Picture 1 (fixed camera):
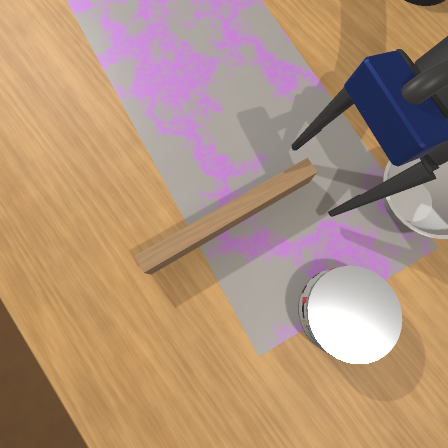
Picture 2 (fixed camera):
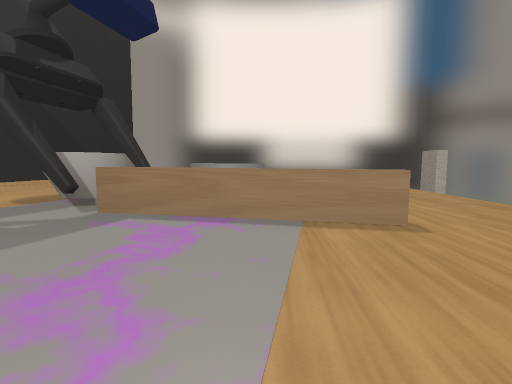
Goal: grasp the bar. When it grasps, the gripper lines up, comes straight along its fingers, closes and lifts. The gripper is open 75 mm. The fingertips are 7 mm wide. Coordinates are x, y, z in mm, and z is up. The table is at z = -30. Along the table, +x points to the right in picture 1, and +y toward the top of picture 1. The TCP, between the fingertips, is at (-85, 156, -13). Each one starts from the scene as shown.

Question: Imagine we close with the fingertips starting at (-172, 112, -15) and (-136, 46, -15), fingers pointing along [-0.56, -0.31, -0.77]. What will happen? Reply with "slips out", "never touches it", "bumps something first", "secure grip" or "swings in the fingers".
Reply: bumps something first

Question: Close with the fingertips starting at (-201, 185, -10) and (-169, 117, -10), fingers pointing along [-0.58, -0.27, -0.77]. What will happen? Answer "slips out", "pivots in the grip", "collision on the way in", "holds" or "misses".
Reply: collision on the way in

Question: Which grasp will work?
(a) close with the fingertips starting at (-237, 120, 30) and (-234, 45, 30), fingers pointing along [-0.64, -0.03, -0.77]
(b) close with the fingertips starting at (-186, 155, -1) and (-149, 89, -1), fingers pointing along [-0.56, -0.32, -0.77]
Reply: (b)

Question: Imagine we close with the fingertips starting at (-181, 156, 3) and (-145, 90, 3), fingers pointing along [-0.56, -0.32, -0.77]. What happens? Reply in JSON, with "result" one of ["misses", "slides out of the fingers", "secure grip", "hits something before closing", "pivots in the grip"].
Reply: {"result": "slides out of the fingers"}

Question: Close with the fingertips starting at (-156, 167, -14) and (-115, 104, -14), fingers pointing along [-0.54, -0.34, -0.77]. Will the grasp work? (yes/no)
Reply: yes

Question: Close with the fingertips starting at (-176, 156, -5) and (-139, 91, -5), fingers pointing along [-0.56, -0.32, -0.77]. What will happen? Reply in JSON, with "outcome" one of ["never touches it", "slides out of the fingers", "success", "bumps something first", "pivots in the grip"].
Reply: {"outcome": "success"}
